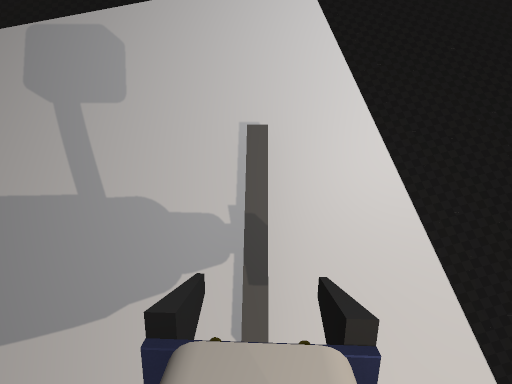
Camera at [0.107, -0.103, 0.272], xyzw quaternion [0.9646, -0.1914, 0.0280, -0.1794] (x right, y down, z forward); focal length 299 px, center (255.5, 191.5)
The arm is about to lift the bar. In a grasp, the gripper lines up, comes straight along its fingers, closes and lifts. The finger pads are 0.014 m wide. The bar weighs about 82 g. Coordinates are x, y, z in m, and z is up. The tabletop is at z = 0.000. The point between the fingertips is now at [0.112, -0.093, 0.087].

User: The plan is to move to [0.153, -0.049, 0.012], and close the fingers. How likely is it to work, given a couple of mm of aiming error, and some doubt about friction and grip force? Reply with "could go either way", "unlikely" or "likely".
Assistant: could go either way
